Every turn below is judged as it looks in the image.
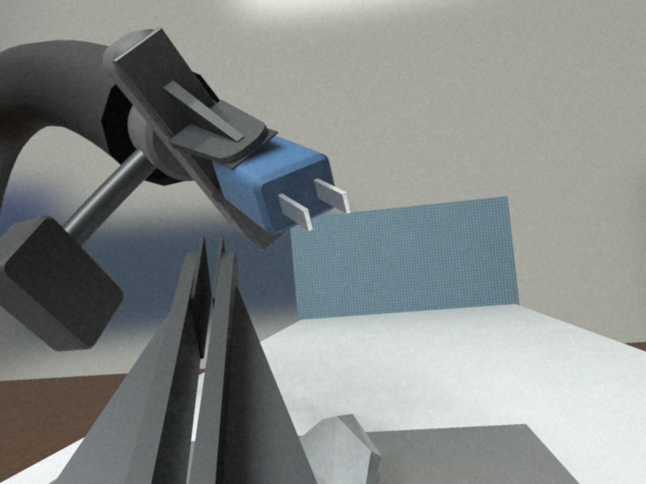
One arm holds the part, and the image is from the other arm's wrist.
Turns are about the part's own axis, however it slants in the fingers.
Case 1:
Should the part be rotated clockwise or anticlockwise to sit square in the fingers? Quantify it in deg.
Anticlockwise, 18°
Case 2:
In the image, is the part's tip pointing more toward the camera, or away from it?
Toward
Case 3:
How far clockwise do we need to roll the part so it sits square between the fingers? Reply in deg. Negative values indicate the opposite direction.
-18
